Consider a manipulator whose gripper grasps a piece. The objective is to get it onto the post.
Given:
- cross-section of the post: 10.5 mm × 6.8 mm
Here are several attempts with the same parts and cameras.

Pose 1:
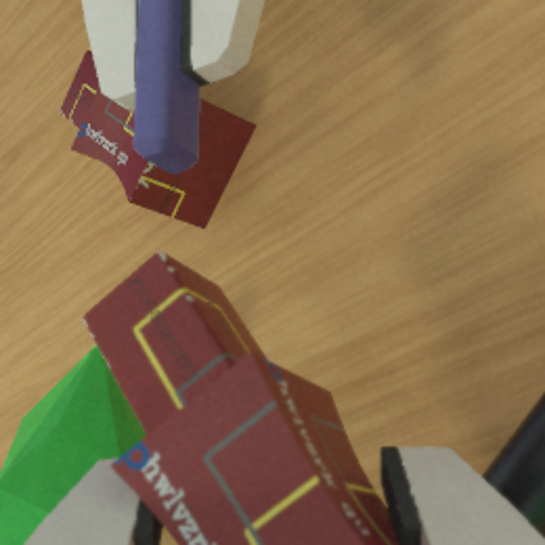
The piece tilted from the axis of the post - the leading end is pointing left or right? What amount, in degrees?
Left, 28°
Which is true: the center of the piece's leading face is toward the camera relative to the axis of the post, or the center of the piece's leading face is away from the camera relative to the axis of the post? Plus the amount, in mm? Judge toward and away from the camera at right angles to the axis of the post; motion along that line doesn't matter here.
Toward, 2 mm
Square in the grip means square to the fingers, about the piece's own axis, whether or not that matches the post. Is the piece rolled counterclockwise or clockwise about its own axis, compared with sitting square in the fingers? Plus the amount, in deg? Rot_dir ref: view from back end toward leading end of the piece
Counterclockwise, 26°
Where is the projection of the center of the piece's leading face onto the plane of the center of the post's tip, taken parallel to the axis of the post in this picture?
(158, 158)

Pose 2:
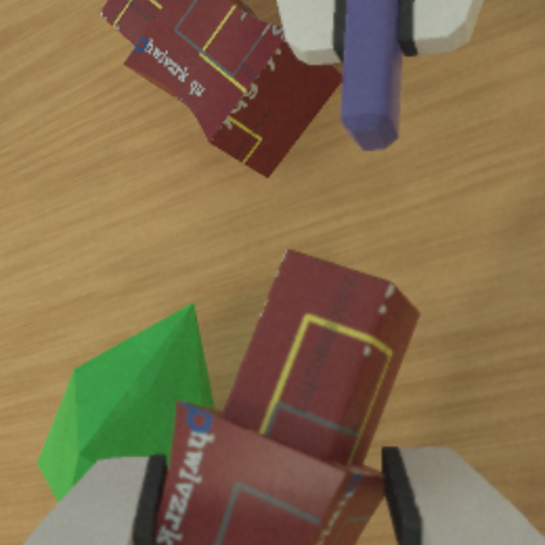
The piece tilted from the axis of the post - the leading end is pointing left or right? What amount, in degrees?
Right, 18°
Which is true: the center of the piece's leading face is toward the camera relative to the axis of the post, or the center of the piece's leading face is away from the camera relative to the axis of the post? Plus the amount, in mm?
Toward, 3 mm
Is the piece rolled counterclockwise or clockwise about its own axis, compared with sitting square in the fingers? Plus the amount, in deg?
Counterclockwise, 21°
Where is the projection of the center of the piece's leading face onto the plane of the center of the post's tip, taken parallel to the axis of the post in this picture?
(364, 132)
